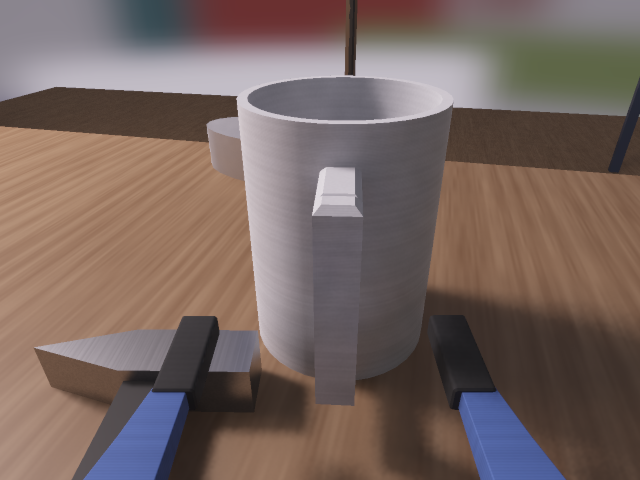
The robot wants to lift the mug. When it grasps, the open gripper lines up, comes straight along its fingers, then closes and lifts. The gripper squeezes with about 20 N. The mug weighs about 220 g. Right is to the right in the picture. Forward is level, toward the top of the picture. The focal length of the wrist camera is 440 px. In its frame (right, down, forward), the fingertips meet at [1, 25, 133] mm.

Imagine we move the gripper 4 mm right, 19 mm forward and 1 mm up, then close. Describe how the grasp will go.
It's held firmly, and lifts cleanly.

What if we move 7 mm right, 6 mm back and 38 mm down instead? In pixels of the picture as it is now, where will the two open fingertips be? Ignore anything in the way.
[249, 424] and [438, 423]

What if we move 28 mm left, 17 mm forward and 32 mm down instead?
[162, 359] and [331, 359]
